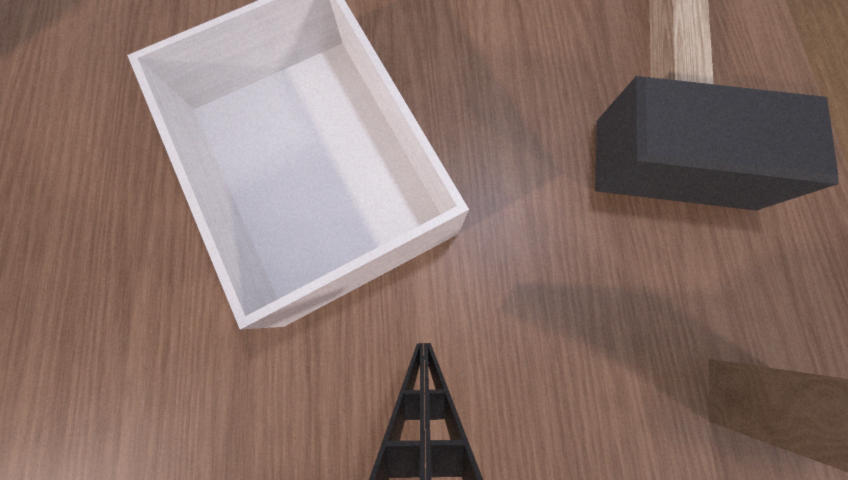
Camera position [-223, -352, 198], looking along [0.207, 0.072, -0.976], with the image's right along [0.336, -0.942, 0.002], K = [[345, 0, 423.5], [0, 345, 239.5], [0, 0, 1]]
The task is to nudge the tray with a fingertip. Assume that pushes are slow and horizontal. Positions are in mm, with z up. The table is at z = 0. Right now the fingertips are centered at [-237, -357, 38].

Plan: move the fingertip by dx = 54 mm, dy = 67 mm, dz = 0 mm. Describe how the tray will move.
It slides along with almost no turn.

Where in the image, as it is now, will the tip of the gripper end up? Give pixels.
[332, 196]

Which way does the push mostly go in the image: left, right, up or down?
up

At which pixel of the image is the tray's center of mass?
[309, 157]
